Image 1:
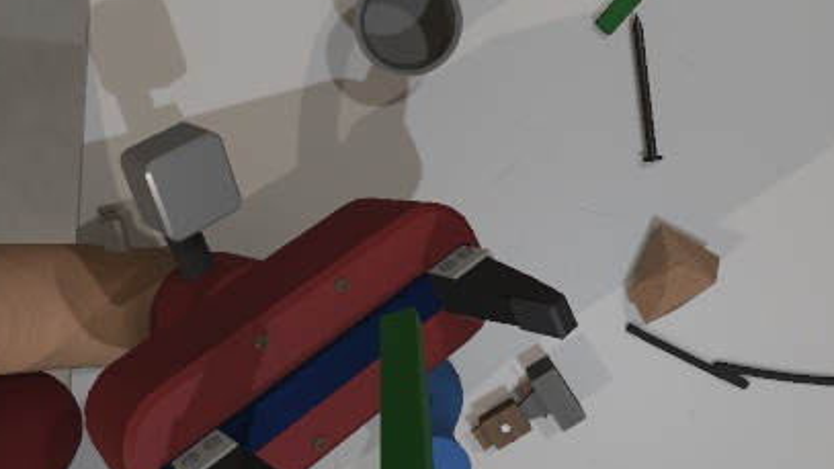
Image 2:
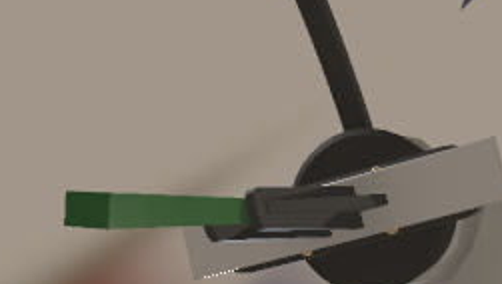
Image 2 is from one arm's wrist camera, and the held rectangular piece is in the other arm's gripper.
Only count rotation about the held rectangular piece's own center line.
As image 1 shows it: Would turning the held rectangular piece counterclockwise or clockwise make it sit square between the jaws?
Clockwise

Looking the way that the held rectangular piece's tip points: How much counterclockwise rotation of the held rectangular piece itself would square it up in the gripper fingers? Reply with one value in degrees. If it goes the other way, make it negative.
-19

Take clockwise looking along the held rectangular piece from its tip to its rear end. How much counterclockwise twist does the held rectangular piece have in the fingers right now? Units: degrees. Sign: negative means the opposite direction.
-19

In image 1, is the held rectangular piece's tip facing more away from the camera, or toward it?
Away

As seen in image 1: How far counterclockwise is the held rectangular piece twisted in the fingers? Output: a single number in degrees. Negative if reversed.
19
